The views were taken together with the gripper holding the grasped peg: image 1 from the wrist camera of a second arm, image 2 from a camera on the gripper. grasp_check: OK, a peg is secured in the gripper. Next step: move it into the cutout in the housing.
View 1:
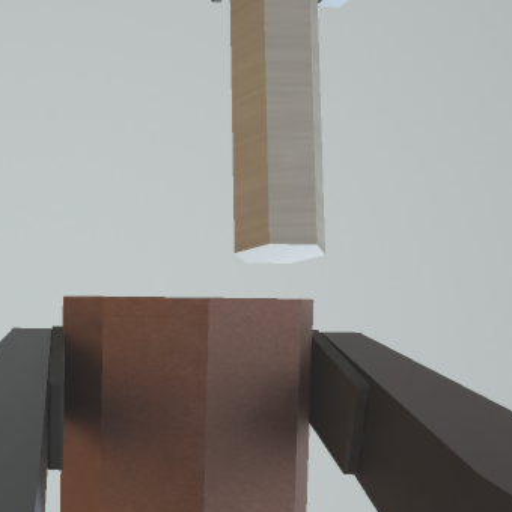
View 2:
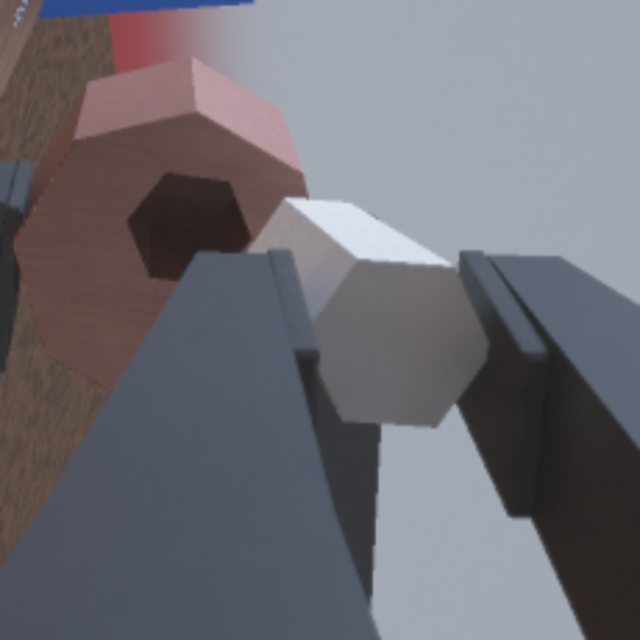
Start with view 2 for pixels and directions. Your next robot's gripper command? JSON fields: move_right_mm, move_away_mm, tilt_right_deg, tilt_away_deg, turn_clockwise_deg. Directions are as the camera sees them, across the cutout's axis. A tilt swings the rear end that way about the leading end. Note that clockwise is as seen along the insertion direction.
{"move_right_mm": -15.1, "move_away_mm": -4.1, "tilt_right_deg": -3, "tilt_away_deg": 10, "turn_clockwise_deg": 4}
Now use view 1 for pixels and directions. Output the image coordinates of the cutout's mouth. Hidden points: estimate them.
(192, 297)
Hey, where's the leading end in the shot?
(279, 254)
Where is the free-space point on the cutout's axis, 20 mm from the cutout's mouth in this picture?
(195, 184)
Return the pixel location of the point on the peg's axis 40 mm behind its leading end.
(274, 41)
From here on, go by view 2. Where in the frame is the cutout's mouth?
(189, 230)
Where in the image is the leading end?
(311, 256)
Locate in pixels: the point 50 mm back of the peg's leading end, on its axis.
(370, 316)
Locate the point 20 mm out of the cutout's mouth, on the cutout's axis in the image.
(191, 276)
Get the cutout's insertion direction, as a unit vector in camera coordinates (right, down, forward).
[0.02, -0.32, 0.95]
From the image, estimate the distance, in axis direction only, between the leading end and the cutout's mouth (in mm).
8.0 mm
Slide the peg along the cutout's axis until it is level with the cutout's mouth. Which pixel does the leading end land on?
(306, 238)
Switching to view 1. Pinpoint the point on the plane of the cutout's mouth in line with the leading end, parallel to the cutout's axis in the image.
(278, 298)
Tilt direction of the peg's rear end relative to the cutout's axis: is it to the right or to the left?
left
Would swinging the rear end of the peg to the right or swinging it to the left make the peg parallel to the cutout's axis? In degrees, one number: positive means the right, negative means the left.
2
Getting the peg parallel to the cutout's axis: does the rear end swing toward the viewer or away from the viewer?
toward
